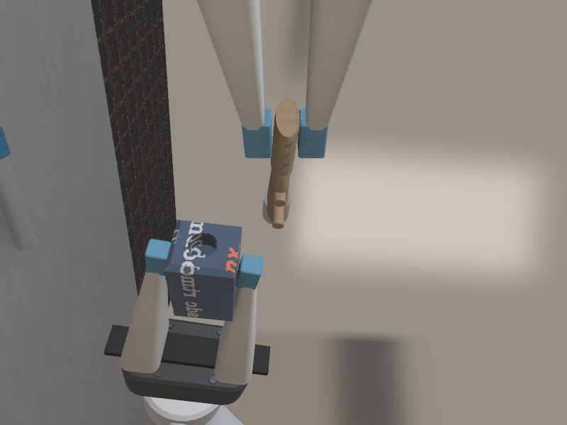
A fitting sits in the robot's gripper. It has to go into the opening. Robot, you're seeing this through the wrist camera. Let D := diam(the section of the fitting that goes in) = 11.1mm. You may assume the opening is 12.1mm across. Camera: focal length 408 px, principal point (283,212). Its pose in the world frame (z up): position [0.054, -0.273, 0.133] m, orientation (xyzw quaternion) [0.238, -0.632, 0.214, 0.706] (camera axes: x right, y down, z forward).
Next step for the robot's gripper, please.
Tilt the fitting's back end 4° farther from the camera, pivoting on its tip. Shift the fitting 29.5 mm left and 15.3 mm closer to the camera. Then push it straight in.
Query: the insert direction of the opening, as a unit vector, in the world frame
[-1.00, 0.00, -0.01]
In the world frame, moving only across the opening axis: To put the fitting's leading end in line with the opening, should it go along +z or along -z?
-z
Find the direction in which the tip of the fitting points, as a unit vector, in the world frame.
[-1.00, -0.08, 0.02]
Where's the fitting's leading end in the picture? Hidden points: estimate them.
(275,214)
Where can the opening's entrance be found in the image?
(202,244)
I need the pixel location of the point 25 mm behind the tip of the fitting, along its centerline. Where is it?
(279,179)
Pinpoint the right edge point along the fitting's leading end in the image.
(287,215)
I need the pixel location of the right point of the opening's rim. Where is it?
(217,245)
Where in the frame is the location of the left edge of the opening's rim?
(187,244)
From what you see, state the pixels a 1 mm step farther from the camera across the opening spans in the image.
2.1
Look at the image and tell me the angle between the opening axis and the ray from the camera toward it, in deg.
33
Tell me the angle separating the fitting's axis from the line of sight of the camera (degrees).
33
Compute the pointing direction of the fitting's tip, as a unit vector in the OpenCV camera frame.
[-0.09, 0.54, 0.84]
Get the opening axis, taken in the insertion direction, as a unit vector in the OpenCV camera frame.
[-0.12, 0.60, 0.79]
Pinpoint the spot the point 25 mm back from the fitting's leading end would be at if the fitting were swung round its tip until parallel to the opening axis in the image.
(281,175)
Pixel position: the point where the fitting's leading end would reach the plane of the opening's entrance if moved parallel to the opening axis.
(274,218)
